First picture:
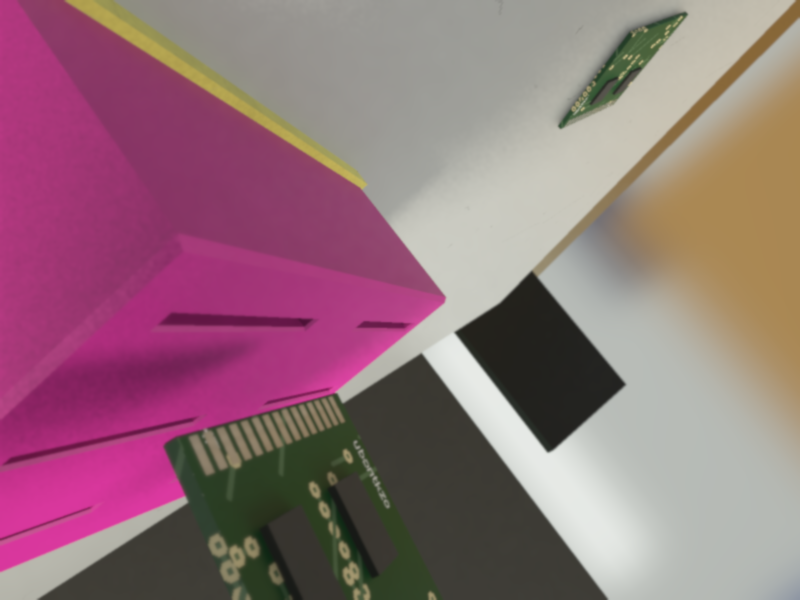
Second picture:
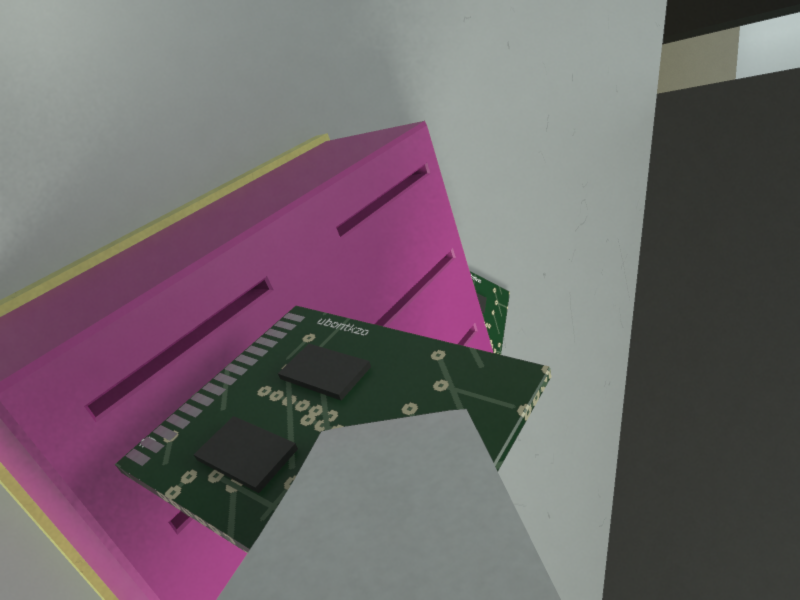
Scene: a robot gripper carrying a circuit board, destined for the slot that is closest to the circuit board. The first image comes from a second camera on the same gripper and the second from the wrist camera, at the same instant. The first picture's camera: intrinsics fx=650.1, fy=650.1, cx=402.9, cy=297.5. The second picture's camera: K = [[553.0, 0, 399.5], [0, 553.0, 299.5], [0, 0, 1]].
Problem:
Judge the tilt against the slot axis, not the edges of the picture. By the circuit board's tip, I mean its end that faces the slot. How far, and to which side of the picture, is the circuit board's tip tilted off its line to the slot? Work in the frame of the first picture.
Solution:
8° to the right

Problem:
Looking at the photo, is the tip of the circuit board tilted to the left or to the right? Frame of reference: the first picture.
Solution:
To the right.

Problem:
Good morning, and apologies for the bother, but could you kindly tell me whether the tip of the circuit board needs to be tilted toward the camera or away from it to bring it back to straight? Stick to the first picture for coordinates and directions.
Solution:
Away

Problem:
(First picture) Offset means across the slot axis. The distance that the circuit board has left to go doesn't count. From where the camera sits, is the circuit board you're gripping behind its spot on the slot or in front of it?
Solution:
In front

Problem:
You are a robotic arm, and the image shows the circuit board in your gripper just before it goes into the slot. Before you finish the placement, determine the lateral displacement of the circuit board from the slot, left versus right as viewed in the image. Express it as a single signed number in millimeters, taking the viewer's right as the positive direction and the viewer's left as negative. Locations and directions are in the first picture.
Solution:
-4.0 mm

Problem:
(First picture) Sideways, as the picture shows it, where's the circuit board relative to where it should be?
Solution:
Too far left

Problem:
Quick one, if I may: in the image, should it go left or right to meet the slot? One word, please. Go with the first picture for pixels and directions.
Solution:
right
